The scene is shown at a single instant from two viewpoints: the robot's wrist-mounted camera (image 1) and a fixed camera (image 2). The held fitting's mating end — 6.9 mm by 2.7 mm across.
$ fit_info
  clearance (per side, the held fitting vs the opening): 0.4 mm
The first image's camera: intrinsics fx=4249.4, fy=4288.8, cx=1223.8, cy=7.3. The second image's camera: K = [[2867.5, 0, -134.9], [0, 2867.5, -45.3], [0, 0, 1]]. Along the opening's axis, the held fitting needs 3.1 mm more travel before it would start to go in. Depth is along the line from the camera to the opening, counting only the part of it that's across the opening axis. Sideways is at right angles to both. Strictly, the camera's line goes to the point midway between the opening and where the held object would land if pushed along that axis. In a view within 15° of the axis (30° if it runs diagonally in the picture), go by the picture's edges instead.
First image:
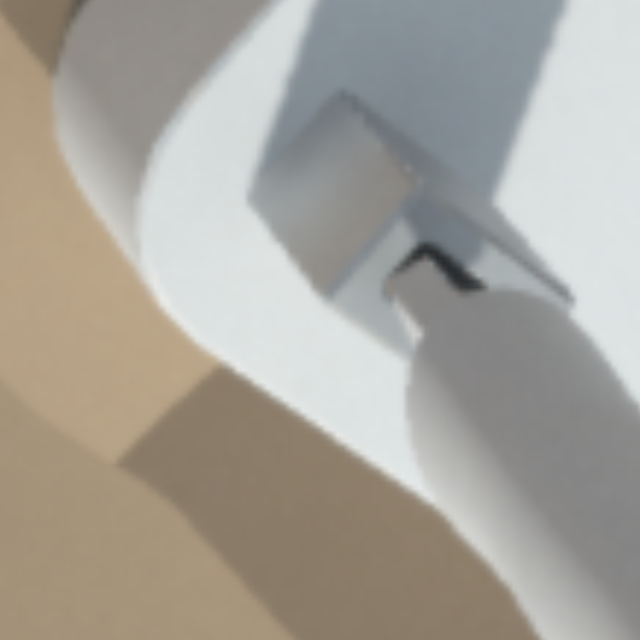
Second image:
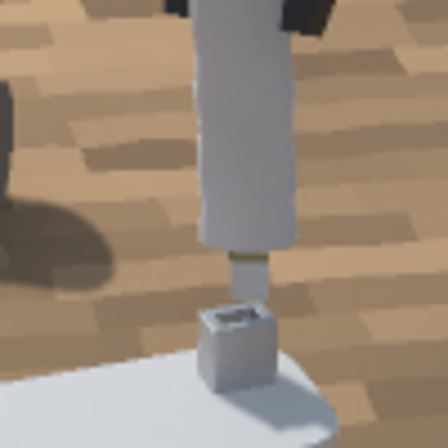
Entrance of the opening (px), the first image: (453,303)
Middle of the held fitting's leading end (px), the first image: (429,316)
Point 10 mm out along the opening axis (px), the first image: (523,388)
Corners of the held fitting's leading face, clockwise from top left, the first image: (380,280), (427,252), (477,352), (431,379)
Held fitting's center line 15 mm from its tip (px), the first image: (545,460)
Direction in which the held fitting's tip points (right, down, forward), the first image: [-0.51, -0.40, 0.76]
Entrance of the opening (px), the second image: (238,315)
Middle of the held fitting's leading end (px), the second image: (250,295)
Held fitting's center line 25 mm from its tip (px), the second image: (246,171)
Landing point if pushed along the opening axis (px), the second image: (250,311)
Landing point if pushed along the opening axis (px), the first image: (408,290)
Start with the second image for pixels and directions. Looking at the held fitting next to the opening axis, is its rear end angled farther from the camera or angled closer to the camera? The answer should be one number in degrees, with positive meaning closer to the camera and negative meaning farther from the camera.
1
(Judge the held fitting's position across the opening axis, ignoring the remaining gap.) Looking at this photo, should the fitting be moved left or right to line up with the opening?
It should be moved left.
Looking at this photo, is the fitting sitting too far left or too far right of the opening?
It's sitting too far right.
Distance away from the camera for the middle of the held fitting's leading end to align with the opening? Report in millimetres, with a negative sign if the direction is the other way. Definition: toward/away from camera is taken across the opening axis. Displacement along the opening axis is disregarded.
-1.8
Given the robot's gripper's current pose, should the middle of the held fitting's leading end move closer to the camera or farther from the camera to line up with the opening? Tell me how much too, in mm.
1.8 mm closer
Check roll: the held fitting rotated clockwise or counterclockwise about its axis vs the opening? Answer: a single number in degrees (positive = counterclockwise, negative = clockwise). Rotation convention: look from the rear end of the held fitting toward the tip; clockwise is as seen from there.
-22
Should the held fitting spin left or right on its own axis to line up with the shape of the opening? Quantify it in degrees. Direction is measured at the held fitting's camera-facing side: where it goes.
22° right
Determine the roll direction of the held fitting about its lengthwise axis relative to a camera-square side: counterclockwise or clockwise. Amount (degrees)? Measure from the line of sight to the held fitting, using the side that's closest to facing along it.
Unclear from this view: somewhere between 17° clockwise and 35° counterclockwise. I'd look again from closer, or from another side.
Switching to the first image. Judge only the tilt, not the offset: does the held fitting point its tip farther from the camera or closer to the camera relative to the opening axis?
Closer
